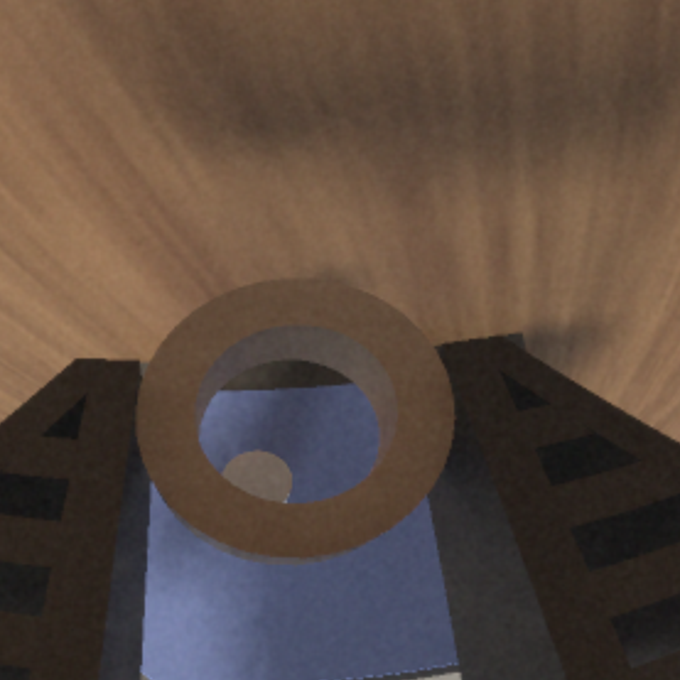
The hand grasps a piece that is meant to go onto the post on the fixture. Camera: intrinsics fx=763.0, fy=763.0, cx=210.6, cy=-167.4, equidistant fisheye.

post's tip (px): [256, 481]
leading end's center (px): [289, 436]
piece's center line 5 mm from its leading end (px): [294, 421]
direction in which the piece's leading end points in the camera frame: [0.03, 0.85, 0.52]
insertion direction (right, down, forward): [0.02, 0.86, 0.52]
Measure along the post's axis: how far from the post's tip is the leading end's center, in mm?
Unclear from nearly end-on: roughly 32 to 43 mm. A look from the side would settle it.
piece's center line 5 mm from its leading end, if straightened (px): [294, 421]
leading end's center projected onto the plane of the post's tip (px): [270, 502]
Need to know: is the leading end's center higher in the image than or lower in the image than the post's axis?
lower
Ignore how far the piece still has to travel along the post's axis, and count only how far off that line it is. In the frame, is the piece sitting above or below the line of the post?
Below
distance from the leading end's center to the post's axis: 3.2 mm
